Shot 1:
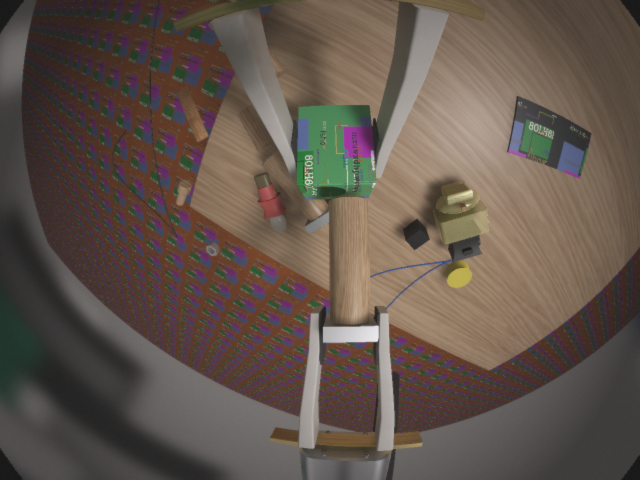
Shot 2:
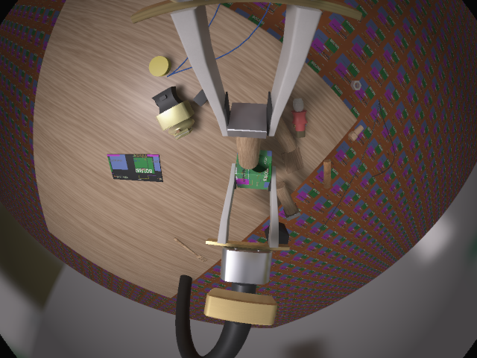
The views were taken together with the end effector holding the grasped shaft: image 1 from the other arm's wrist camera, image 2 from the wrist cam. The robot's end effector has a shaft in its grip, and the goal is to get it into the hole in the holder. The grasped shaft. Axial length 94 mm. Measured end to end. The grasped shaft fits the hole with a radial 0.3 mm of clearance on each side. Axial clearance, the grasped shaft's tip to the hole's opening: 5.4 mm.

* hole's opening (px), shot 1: (326, 192)
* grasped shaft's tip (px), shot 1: (348, 199)
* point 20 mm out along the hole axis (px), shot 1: (326, 220)
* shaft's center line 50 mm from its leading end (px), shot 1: (349, 271)
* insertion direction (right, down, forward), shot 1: [-0.01, -1.00, 0.06]
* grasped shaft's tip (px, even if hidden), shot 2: (248, 160)
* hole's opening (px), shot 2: (259, 163)
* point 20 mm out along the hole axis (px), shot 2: (260, 156)
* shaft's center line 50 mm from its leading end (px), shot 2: (248, 141)
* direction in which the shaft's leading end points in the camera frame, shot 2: [0.04, 0.35, 0.94]
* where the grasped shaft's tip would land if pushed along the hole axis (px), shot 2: (248, 162)
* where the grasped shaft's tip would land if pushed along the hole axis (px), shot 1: (348, 191)

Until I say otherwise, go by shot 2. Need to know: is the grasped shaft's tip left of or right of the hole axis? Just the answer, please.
left

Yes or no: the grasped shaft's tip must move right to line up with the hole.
yes
